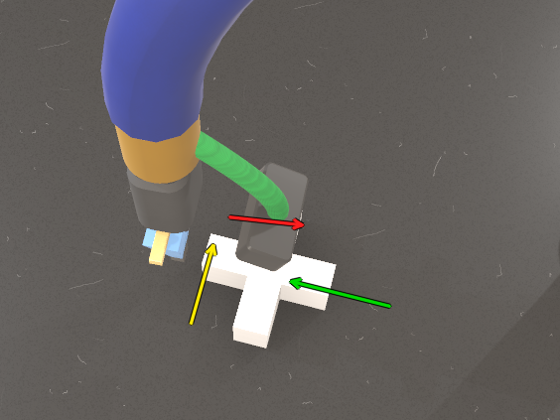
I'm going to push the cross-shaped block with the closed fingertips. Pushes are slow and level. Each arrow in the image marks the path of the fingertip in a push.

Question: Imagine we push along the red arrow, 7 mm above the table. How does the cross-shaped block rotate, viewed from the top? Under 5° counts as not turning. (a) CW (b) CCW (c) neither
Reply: a
